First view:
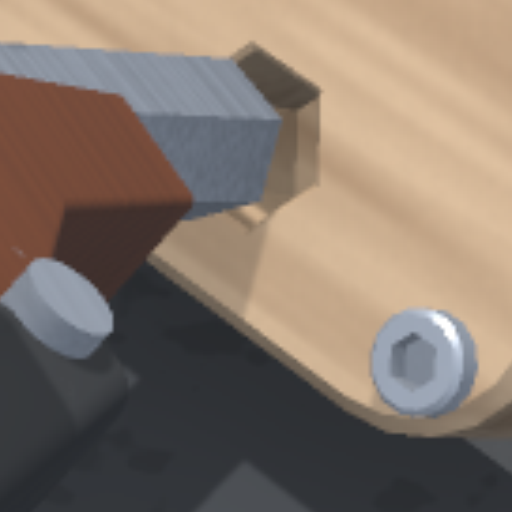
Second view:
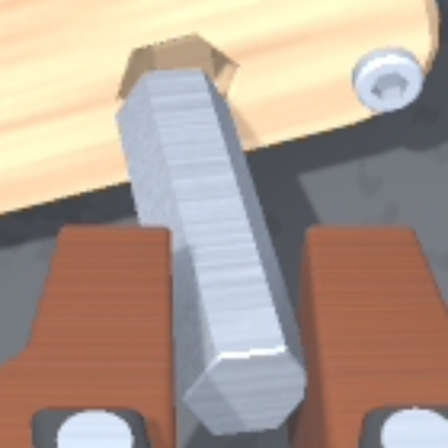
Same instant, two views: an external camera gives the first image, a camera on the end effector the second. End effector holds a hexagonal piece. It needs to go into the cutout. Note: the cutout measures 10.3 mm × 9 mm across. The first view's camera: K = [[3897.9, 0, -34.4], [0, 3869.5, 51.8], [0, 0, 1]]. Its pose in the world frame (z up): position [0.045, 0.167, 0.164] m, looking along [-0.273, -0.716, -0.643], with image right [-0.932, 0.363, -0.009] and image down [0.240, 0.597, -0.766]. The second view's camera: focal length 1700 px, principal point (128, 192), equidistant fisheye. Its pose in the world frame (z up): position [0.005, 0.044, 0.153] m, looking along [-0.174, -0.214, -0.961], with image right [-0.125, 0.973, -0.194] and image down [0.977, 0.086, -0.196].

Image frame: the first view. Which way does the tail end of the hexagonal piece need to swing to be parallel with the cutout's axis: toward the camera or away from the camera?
Away
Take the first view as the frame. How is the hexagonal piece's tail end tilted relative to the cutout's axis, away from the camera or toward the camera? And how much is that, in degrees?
5° toward
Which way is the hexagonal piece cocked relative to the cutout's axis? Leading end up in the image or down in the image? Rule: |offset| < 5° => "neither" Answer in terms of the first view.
neither
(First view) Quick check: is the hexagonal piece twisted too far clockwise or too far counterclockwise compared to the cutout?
clockwise
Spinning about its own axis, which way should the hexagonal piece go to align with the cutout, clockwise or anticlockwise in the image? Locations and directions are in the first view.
It should go anticlockwise.
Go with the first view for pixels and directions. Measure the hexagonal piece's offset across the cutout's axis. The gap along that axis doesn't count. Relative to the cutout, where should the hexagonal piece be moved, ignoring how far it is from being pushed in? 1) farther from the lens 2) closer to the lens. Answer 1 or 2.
2
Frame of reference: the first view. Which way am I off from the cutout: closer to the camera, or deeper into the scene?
Deeper into the scene.
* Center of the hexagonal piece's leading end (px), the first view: (212, 139)
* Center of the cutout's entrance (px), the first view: (248, 138)
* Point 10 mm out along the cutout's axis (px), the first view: (144, 125)
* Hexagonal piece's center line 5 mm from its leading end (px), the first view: (165, 138)
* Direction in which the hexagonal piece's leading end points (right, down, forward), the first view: [0.57, 0.04, 0.82]
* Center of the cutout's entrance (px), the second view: (178, 85)
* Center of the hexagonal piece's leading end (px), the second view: (171, 107)
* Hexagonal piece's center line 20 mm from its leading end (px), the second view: (215, 270)
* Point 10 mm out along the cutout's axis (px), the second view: (188, 162)
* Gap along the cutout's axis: 1.7 mm
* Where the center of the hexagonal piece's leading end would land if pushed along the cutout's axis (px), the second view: (169, 95)
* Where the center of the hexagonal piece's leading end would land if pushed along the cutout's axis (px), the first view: (229, 142)
